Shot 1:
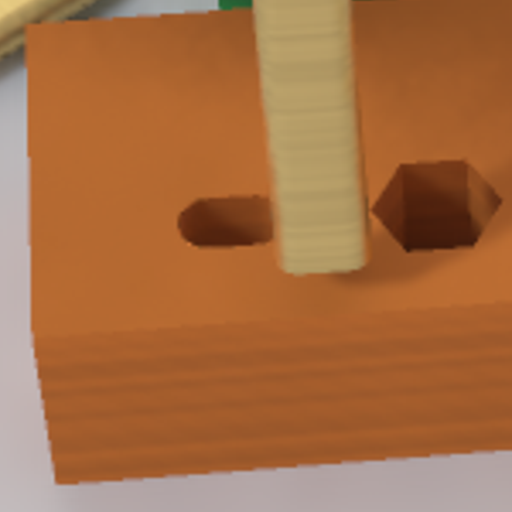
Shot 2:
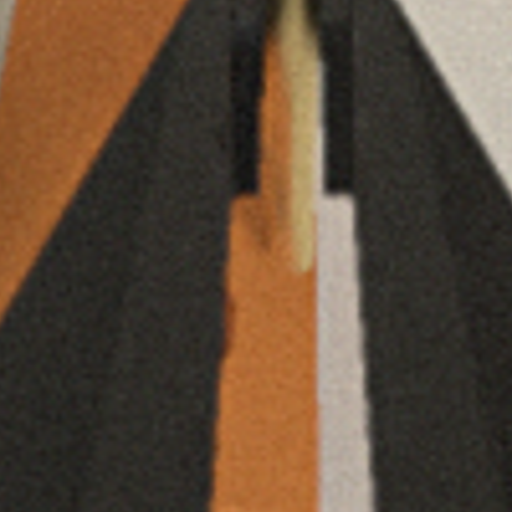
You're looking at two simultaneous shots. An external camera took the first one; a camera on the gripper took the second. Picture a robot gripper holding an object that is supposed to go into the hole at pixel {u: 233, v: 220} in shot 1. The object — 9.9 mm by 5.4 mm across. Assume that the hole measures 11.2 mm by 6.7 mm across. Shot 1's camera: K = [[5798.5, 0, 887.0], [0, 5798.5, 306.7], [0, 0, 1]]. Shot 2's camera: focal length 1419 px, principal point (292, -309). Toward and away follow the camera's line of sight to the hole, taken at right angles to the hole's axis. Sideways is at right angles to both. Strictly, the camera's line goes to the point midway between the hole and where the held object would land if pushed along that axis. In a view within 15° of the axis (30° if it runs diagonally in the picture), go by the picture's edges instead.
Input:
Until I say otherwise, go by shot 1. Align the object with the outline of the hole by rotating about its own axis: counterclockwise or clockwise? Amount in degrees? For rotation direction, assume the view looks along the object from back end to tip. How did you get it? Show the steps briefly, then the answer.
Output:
Across its tip, its midline runs from (276, 261) to (371, 255)
Matched to the hole, that would run from (276, 261) to (371, 255)
So it's rolled about 0°
So: 0°
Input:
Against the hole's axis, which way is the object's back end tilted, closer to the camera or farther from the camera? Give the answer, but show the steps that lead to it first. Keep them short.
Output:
If it were straight, the object would be seen about 40° from end-on
It's seen about 54° from end-on
Its back end leans 54 - 40 = 14° farther from the camera, so its tip points closer to the camera
So: Farther
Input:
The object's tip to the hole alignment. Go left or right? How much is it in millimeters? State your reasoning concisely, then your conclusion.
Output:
Tip at (324, 258), hole at (233, 220)
Gap along the axis ≈ 4.2 mm
Pushed straight in, it lands at (326, 283)
Its miss has a component of 86.0 px right
Scale that way ≈ 9.71 px/mm
Offset = 86.0 / 9.71 = 8.9 mm
So: Left, 8.9 mm
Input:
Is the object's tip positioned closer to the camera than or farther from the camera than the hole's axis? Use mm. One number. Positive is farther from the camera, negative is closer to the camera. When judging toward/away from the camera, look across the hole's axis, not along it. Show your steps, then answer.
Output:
Shot 1: tip at (324, 258), hole at (233, 220)
Shot 2: tip at (292, 238), hole at (207, 317)
Let g be the gap along the axis, d the offset away from shot 1's camera, and s the offset to the right in shot 1
s ≈ 8.9 mm
In shot 1 it looks -4.9 mm out along the axis: 0.64 g + 0.77 d - 0.01 s = -4.9
In shot 2 it looks 5.8 mm across the axis (right is positive): -0.93 d - 0.37 s = 5.8
Solving: g = 4.2 mm, d = -9.8 mm
So: -9.8
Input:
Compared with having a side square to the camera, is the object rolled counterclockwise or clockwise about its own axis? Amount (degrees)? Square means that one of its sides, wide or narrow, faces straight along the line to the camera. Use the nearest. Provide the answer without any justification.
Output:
Clockwise, 1°
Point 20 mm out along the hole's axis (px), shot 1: (218, 94)
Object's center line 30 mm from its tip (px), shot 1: (303, 16)
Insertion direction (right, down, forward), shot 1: [-0.01, 0.63, 0.78]
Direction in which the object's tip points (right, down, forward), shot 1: [0.01, 0.80, 0.60]
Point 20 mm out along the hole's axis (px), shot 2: (244, 231)
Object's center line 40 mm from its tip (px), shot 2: (292, 37)
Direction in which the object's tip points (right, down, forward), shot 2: [0.00, 0.78, 0.63]
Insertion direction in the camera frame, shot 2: [-0.24, 0.75, 0.61]
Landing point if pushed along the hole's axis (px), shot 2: (284, 255)
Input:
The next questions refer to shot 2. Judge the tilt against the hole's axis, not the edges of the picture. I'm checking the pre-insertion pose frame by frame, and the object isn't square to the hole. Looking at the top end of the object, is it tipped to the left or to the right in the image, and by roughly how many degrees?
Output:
To the left, about 13°
